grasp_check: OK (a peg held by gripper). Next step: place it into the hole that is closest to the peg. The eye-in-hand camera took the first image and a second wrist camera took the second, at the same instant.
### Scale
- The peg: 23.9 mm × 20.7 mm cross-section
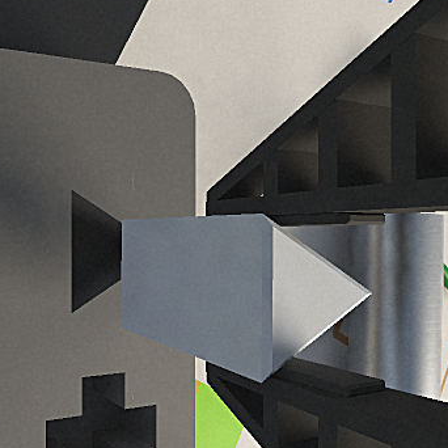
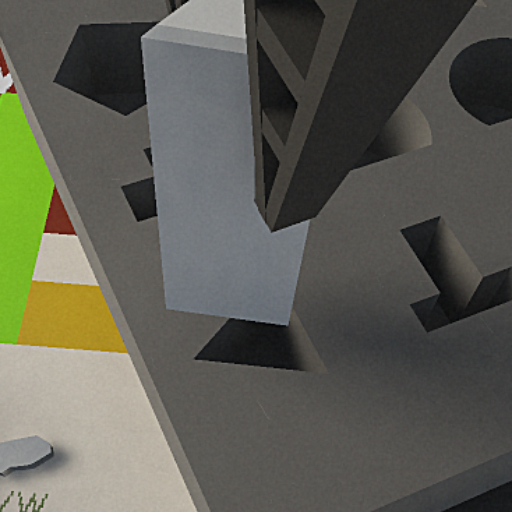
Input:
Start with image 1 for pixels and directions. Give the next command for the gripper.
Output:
Tilt the peg's back end 3° away from the camera, pivoting on its tip. Move the peg 4.0 mm up in the image and 6.3 mm towards the camera. Then push it straight in.
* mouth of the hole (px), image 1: (103, 251)
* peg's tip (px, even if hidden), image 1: (147, 272)
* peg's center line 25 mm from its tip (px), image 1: (206, 281)
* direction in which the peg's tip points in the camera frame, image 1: [-0.37, -0.01, 0.93]
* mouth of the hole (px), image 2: (264, 333)
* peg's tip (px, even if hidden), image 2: (231, 292)
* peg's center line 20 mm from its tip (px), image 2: (236, 212)
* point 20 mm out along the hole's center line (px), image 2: (269, 269)
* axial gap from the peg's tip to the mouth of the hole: 10.9 mm
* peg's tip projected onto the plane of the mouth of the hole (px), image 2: (231, 325)
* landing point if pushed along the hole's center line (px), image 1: (125, 269)
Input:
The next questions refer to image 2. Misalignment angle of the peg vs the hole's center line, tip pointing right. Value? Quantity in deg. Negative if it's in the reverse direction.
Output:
-3
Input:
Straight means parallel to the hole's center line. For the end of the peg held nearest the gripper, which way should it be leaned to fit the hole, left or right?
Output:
left
